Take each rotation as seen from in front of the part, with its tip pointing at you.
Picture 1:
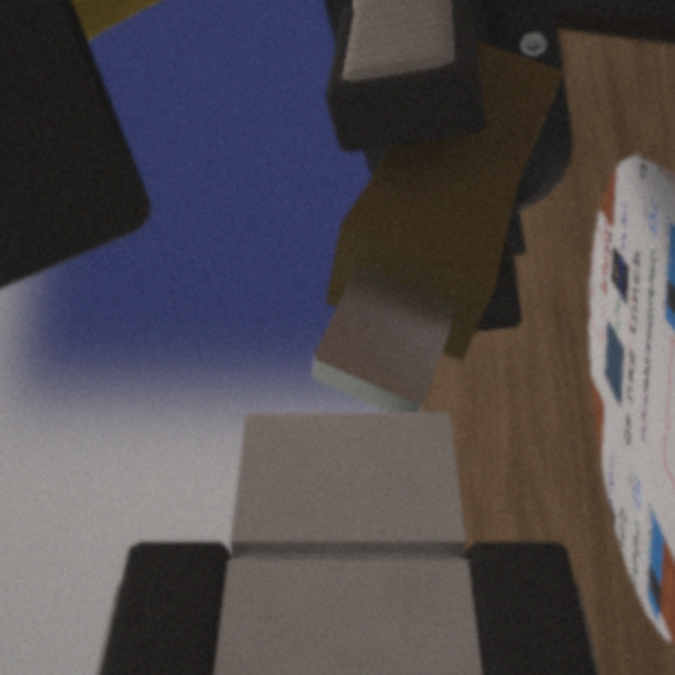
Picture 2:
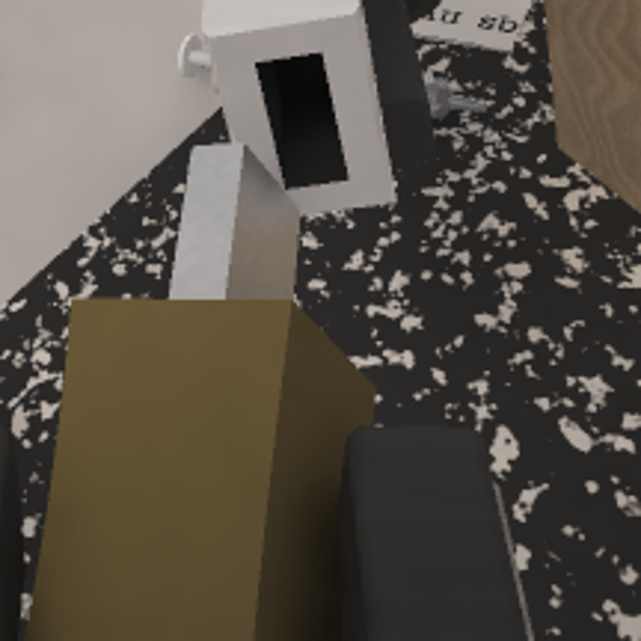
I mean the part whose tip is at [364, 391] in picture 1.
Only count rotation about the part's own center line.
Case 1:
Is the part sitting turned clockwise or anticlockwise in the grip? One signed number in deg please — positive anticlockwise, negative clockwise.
-25

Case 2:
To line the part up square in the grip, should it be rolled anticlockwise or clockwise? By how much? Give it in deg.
25° anticlockwise
